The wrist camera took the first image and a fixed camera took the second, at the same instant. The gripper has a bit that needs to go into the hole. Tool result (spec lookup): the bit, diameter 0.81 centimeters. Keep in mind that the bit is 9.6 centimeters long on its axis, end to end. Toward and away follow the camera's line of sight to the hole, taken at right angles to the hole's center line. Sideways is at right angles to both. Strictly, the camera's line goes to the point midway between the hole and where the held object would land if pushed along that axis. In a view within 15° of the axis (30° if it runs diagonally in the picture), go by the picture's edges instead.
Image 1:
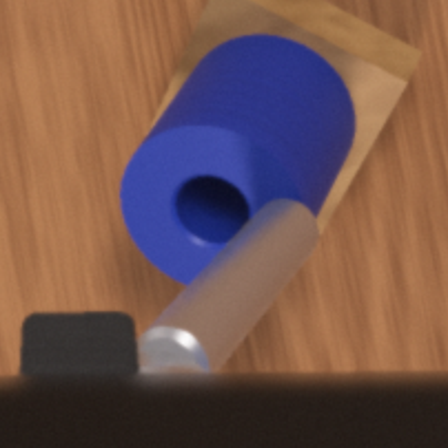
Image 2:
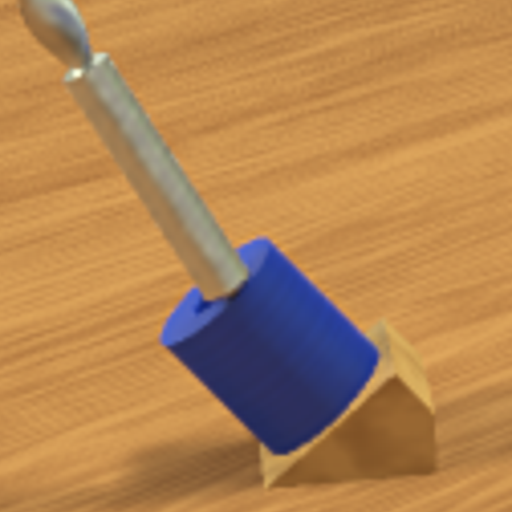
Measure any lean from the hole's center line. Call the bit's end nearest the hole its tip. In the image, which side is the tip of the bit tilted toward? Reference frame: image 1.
Right

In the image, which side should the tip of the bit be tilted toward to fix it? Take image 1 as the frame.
Left

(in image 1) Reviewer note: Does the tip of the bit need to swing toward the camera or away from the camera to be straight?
The tip needs to swing 10.1° toward the camera.

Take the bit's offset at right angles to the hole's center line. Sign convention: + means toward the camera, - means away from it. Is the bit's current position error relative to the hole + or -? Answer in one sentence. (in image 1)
The error is +.
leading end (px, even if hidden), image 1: [287, 229]
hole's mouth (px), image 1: [211, 212]
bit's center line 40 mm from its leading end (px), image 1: [177, 356]
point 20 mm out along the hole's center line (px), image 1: [158, 300]
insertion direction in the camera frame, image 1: [0.34, -0.56, 0.76]
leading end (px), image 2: [230, 290]
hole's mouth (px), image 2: [215, 290]
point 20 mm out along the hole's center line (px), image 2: [129, 204]
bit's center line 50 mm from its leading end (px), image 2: [58, 26]
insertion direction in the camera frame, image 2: [0.63, 0.72, 0.28]
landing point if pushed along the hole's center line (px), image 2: [234, 293]
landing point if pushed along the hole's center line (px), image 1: [289, 225]
